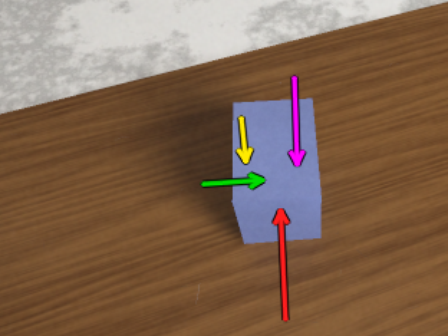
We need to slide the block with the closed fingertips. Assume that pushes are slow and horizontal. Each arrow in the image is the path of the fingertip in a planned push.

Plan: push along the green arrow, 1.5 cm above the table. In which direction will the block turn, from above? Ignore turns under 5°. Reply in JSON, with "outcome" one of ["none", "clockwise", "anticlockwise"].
{"outcome": "none"}
